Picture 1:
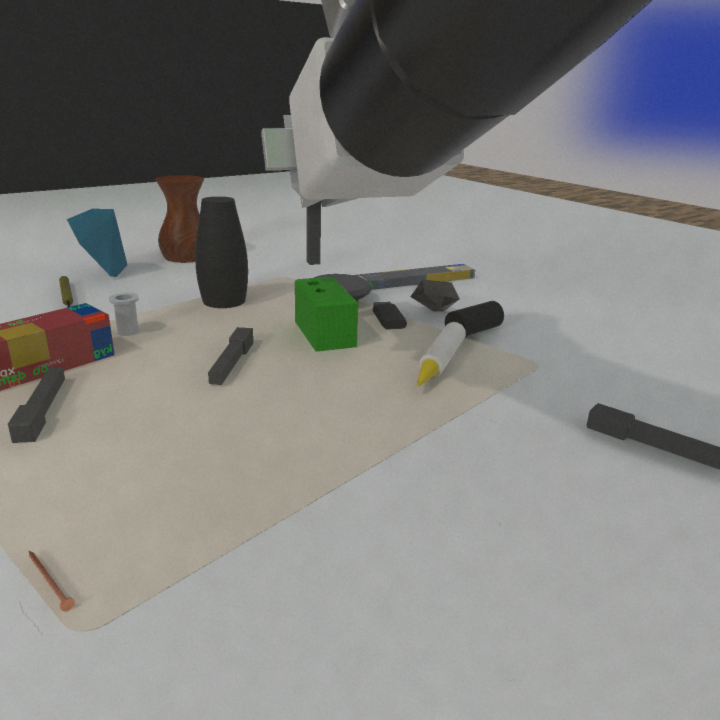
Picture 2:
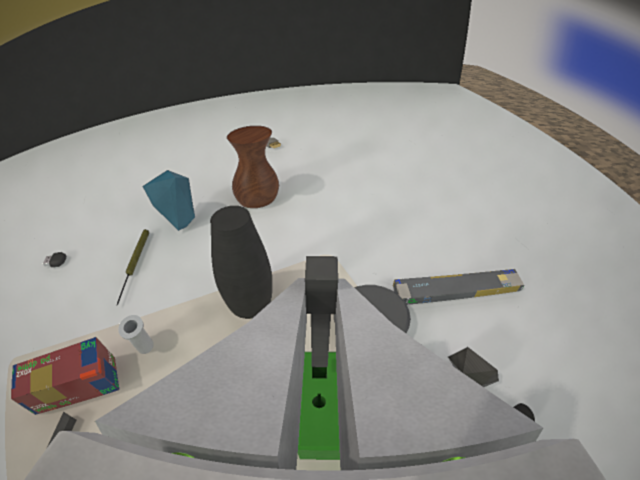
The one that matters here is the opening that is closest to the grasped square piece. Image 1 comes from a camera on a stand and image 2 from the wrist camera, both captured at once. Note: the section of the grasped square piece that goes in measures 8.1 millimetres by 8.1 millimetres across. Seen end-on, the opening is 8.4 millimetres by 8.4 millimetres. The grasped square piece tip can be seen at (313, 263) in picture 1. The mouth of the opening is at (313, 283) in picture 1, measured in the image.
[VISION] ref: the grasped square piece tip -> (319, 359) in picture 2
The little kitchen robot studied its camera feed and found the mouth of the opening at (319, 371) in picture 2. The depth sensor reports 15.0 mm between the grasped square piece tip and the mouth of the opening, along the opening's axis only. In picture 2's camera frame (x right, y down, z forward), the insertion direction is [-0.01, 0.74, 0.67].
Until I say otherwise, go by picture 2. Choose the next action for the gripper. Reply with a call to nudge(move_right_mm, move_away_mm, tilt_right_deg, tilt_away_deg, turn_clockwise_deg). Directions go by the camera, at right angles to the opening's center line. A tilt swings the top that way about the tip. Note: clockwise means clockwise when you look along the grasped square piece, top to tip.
nudge(0.0, 0.1, 0, 0, 0)
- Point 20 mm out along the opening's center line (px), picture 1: (313, 256)
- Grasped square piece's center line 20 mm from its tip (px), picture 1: (313, 235)
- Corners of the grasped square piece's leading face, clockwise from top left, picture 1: (306, 262), (317, 261), (320, 264), (309, 265)
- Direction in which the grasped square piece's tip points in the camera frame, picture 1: [-0.03, 0.91, 0.42]
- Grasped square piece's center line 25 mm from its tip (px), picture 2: (320, 335)
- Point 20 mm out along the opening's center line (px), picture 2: (319, 355)
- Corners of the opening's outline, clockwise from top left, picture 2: (312, 364), (327, 364), (327, 378), (311, 378)
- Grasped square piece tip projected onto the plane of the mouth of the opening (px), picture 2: (319, 371)
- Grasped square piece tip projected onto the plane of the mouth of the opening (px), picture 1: (313, 283)
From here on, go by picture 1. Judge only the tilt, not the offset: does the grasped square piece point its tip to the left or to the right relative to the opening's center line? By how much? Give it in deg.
0 deg
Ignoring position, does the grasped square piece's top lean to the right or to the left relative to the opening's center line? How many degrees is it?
0 deg
